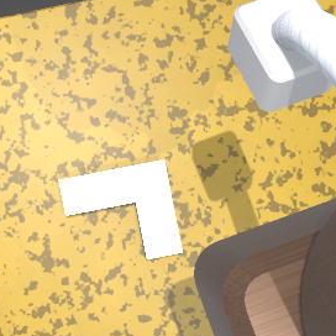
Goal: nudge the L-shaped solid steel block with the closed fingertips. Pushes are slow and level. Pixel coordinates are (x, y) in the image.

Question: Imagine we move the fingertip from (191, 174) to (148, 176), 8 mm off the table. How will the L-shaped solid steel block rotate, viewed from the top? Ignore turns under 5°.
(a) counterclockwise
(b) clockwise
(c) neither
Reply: a
